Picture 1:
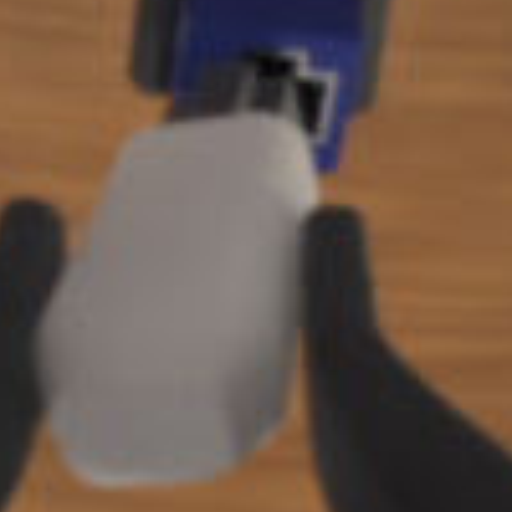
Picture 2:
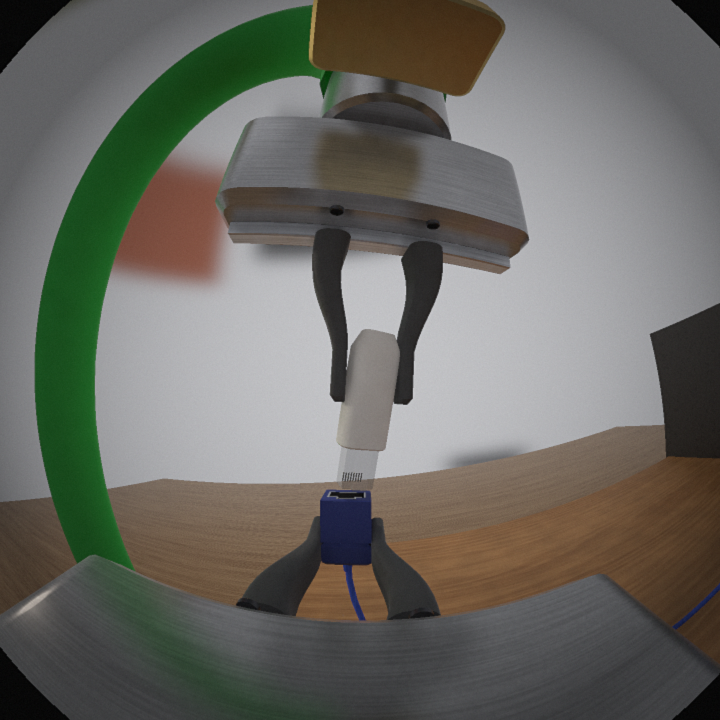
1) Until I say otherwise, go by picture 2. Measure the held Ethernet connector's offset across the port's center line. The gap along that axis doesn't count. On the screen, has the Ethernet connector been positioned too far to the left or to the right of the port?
It has been positioned too far to the right.
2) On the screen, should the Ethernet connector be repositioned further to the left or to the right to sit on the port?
It should be repositioned further to the left.
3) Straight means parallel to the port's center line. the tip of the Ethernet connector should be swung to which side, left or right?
right
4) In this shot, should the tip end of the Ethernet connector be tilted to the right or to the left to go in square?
It should be tilted to the right.
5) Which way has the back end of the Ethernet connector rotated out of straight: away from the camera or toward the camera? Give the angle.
Toward the camera, 8.1°
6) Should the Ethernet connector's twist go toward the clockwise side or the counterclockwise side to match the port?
clockwise
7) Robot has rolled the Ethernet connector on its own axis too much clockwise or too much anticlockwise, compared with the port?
anticlockwise
